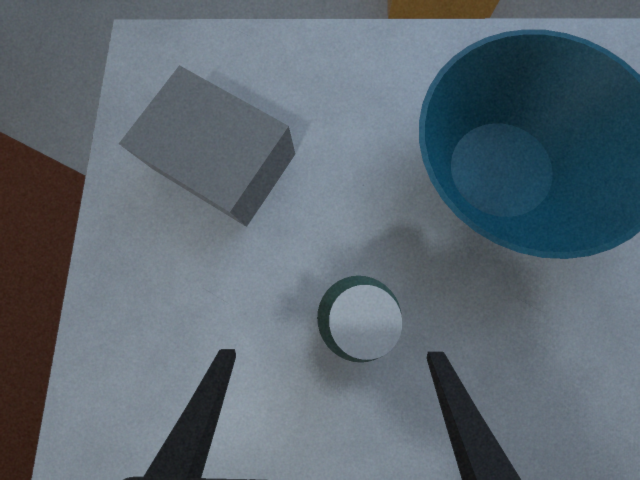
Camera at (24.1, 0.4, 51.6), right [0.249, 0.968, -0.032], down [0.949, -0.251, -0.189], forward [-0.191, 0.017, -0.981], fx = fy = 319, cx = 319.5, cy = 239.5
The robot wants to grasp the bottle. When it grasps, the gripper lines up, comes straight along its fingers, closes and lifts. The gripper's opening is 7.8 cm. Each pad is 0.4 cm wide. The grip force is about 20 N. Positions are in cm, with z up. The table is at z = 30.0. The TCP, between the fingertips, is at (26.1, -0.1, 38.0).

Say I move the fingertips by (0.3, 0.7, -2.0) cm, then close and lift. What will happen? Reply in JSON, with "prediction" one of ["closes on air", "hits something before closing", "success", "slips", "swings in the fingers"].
{"prediction": "slips"}

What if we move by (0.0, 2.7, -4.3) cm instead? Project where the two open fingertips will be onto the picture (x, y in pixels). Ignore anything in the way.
(307, 326) and (451, 328)

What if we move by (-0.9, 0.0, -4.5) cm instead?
(255, 323) and (397, 324)
